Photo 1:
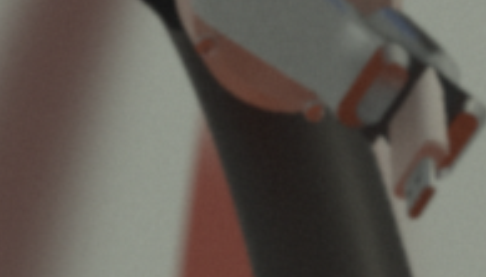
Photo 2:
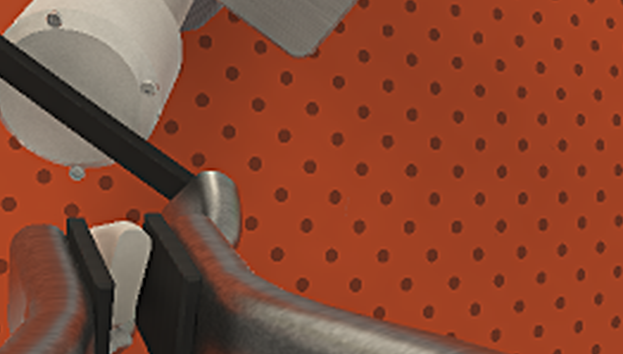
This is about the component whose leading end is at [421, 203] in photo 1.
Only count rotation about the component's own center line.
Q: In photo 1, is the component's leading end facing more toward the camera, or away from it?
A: toward
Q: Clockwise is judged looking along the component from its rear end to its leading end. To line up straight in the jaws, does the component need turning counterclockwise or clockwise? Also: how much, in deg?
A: 18° counterclockwise
